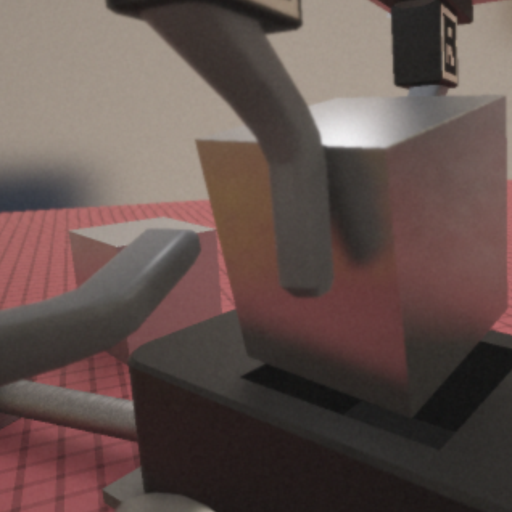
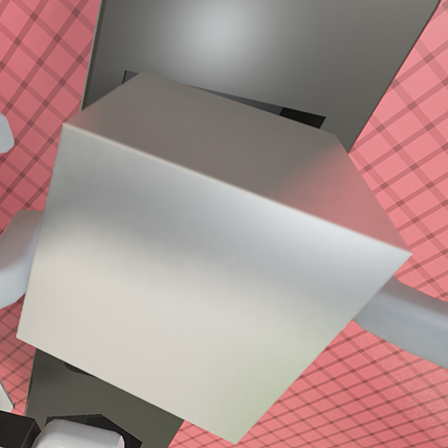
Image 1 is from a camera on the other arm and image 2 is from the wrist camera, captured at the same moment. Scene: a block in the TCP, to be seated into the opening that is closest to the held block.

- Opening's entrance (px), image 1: (390, 364)

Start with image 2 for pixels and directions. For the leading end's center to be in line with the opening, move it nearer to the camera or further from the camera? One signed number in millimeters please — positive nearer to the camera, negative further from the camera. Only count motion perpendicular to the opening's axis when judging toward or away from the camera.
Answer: -2.2
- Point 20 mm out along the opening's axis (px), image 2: (197, 228)

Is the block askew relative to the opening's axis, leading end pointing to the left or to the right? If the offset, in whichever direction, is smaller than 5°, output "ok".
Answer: Right

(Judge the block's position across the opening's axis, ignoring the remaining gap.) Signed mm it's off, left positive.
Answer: -1.3 mm
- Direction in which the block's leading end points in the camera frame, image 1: [0.11, 0.90, 0.41]
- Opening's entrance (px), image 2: (190, 183)
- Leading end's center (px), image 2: (196, 185)

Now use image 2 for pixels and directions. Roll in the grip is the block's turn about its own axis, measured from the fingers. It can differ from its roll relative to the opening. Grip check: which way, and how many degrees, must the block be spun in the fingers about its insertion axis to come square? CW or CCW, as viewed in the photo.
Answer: CCW 15°
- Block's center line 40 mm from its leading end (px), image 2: (164, 295)
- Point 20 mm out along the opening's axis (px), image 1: (392, 267)
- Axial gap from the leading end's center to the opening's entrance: 6.1 mm

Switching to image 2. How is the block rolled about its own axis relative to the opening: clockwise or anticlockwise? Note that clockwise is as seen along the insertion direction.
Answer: Clockwise

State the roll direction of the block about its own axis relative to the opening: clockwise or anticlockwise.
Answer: Clockwise
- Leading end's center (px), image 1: (380, 332)

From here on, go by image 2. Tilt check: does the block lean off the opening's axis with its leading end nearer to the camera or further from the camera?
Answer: Further

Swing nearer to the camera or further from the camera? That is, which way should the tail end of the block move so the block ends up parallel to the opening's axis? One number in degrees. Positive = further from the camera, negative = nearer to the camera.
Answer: +6
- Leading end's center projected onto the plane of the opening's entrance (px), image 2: (194, 173)
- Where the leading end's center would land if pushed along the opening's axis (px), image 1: (380, 360)
